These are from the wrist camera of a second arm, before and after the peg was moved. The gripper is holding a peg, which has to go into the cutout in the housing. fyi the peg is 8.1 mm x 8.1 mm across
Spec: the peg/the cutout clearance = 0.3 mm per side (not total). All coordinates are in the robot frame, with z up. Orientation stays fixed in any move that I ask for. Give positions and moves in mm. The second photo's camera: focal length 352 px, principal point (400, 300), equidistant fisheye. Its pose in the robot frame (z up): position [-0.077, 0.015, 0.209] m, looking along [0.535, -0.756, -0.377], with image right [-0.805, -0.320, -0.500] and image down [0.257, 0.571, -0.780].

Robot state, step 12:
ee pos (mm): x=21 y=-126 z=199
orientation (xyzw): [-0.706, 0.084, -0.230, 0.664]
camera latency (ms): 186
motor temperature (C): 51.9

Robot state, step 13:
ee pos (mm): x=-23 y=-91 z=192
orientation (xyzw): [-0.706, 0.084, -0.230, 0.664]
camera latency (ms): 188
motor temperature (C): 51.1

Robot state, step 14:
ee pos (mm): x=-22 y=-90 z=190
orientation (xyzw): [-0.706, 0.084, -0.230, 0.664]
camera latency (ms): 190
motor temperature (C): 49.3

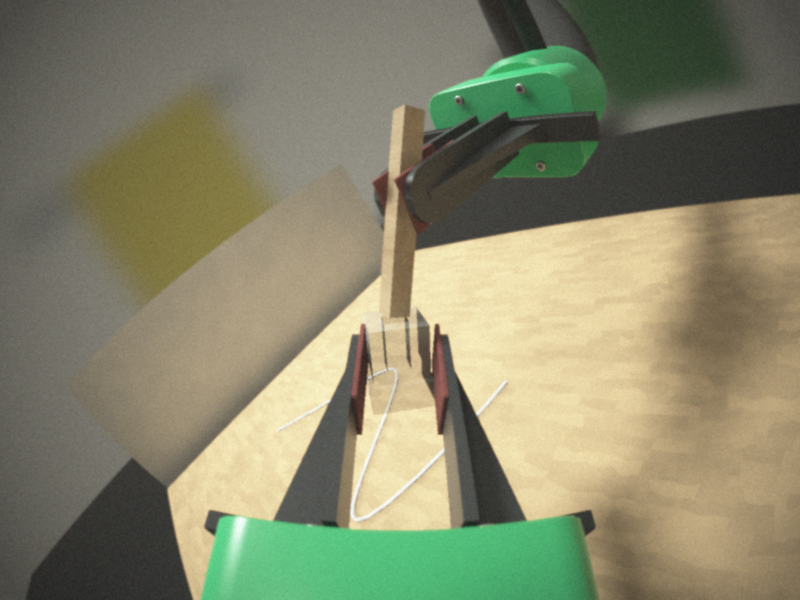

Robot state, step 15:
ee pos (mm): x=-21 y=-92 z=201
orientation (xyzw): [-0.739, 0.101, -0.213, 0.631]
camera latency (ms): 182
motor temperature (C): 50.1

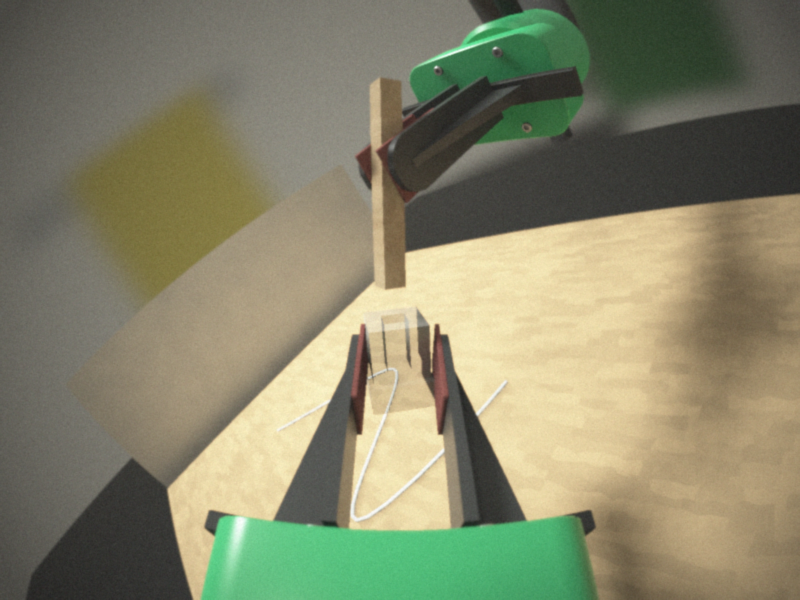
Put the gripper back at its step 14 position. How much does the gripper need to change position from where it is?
x=-1 y=2 z=-11
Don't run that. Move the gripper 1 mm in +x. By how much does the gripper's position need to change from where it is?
x=1 y=0 z=0
